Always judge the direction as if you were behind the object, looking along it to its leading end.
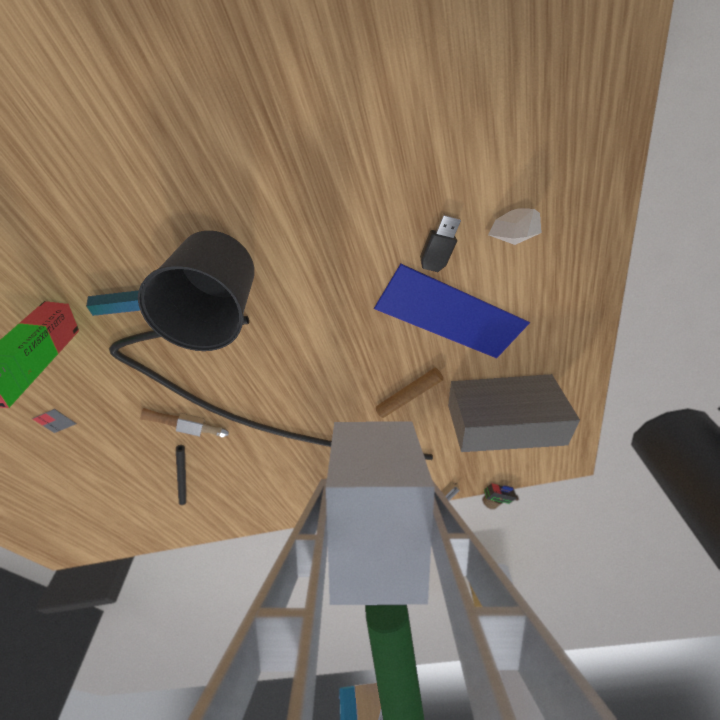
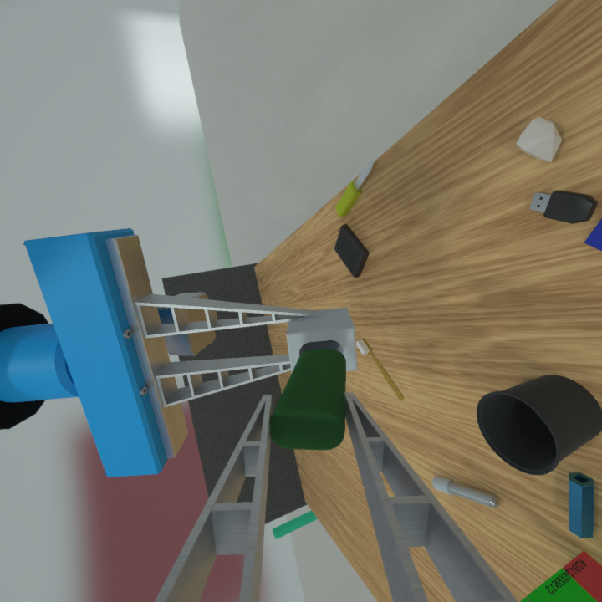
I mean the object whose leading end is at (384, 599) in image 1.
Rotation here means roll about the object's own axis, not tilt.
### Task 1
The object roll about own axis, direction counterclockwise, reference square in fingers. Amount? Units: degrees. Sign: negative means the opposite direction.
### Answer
3
